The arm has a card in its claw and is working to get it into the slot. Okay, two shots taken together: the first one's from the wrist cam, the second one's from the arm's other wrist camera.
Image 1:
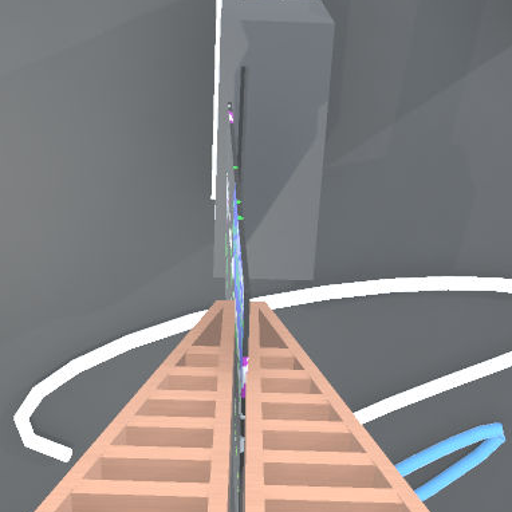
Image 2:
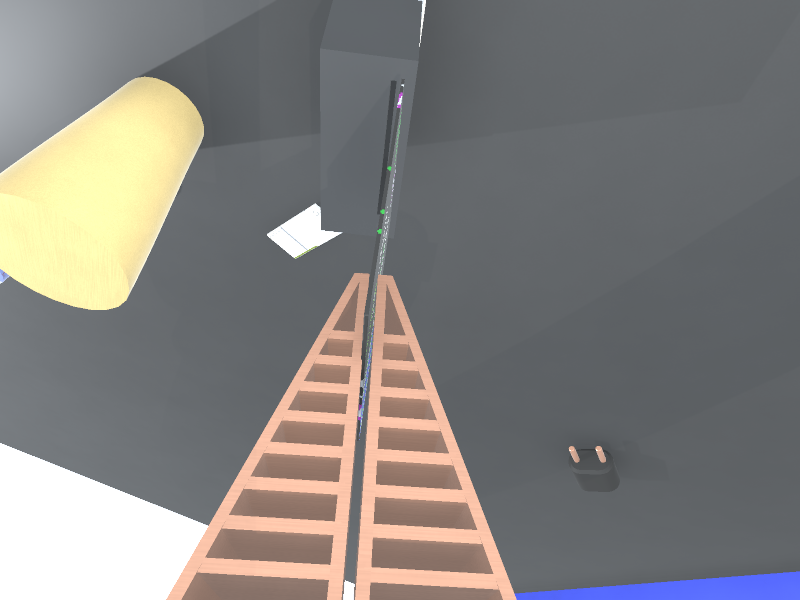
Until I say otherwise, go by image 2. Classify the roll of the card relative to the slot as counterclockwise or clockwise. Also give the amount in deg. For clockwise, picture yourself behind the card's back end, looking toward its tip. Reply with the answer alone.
1° counterclockwise
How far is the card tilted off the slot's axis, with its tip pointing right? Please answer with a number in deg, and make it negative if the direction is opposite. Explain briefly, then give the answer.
Tip at (395, 157)
50 mm back along its center line: (378, 271)
If it were straight, that would be at (384, 275)
The difference has a component of 6.4 px left
At about 3.76 px/mm, that's 6.4 / 3.76 = 1.7 mm
Its back end leans asin(1.7 / 50) = 2° that way, so its tip points right
So: 2
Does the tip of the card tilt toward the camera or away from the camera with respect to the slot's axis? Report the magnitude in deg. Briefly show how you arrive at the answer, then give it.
If it were straight, the card would be seen about 38° from end-on
It's seen about 36° from end-on
Its back end leans 38 - 36 = 2° toward the camera, so its tip points away from the camera
So: 2° away
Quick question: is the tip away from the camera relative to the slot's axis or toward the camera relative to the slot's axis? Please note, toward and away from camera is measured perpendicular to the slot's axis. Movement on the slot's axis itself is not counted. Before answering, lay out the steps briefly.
Image 2: tip at (395, 157), slot at (385, 155)
Image 1: tip at (228, 199), slot at (240, 166)
Let g be the gap along the axis, d the offset away from image 2's camera, and s the offset to the right in image 2
s ≈ 3.2 mm
In image 2 it looks 0.3 mm out along the axis: 0.61 g + 0.79 d - 0.01 s = 0.3
In image 1 it looks 8.6 mm out along the axis: 0.37 g - 0.93 d - 0.05 s = 8.6
Solving: g = 8.4 mm, d = -6.1 mm
So: Toward
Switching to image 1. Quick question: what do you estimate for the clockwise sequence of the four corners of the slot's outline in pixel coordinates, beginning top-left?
(241, 68), (248, 68), (240, 255), (233, 254)
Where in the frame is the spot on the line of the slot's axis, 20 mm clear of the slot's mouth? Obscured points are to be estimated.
(241, 196)
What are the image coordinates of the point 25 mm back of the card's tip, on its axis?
(231, 246)
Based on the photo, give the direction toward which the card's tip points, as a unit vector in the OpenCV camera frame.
[-0.03, -0.40, 0.92]
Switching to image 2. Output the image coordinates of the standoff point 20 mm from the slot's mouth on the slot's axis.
(381, 195)
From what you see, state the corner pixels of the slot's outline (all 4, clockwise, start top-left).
(390, 81), (396, 82), (382, 214), (377, 213)
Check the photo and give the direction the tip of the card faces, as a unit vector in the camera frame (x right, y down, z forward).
[0.09, -0.77, 0.63]
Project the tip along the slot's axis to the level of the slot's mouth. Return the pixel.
(396, 141)
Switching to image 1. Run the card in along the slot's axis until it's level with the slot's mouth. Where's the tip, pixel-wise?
(228, 186)
